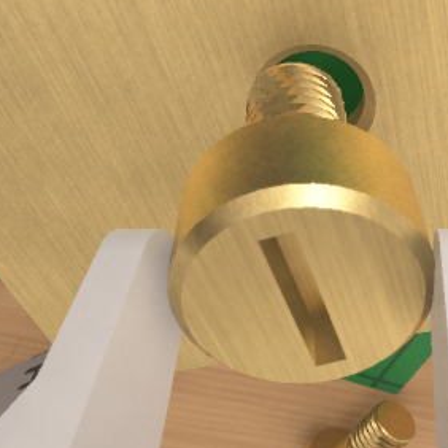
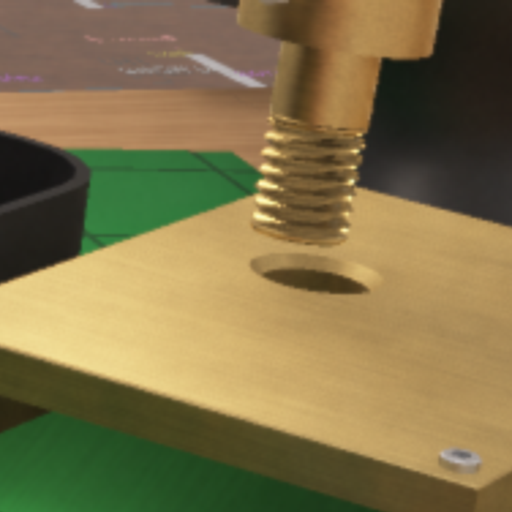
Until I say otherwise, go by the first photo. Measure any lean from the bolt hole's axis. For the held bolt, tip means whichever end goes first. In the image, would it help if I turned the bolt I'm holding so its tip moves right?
Yes
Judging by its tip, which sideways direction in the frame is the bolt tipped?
Left
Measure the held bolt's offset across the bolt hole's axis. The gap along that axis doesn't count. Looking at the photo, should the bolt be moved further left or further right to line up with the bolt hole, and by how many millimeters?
Further right, 3.1 mm
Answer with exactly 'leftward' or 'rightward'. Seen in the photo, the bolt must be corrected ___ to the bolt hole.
rightward
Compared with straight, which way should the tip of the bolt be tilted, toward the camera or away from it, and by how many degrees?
Toward the camera, 1.8°
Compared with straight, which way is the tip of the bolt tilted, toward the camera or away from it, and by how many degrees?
Away from the camera, 1.8°
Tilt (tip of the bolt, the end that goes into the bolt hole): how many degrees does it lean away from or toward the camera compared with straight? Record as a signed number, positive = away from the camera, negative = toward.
1.8°
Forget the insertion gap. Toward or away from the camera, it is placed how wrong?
Too much toward the camera
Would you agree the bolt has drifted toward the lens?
Yes
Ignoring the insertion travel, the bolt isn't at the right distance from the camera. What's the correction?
Move it farther from the camera.
